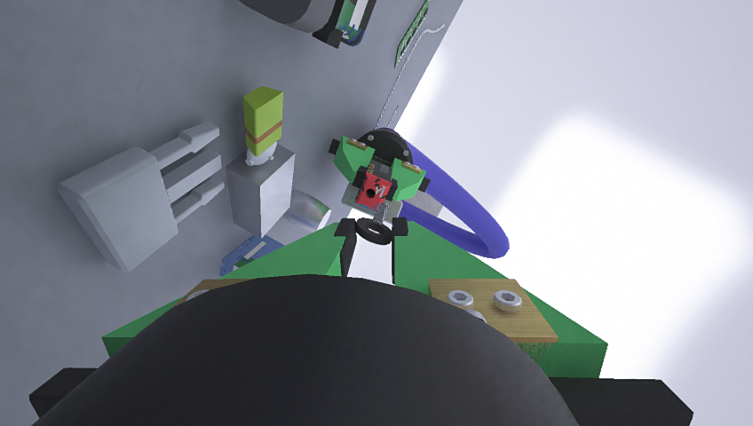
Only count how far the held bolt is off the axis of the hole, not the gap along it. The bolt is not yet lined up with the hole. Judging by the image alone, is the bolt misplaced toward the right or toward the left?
Toward the right
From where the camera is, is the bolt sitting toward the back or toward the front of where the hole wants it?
front
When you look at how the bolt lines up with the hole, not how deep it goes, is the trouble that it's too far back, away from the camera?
No
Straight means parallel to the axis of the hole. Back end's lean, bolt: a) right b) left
b
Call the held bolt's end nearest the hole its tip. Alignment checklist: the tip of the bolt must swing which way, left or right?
left
